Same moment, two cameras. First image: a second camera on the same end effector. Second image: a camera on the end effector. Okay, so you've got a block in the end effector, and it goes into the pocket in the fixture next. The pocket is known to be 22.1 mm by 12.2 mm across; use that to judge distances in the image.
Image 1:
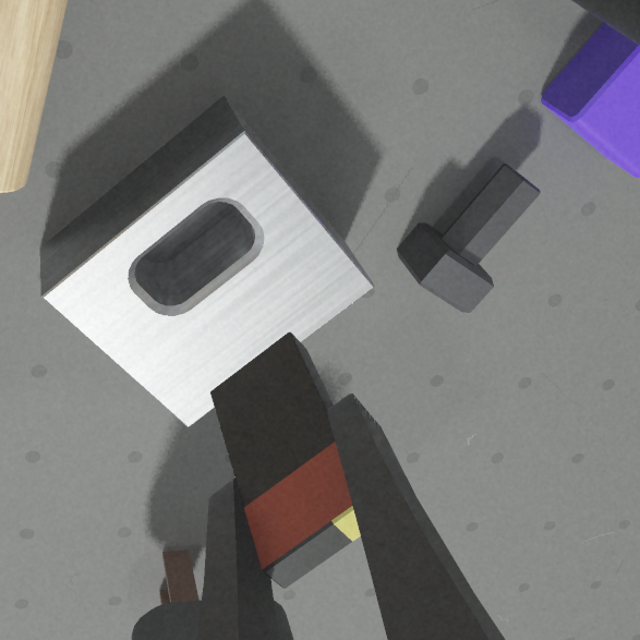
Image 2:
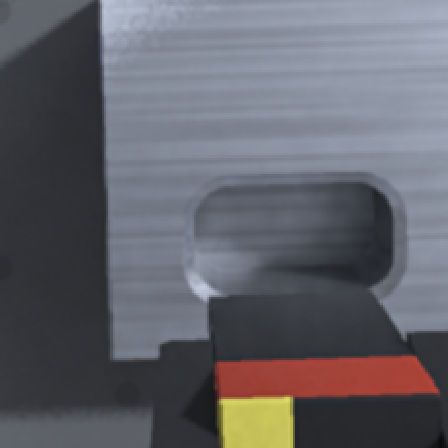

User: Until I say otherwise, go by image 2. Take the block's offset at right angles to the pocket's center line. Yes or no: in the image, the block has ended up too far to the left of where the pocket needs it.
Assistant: Yes
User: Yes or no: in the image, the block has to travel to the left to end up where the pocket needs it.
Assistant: No
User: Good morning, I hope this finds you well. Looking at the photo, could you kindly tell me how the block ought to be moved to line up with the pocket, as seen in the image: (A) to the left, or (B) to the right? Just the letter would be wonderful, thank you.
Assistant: B
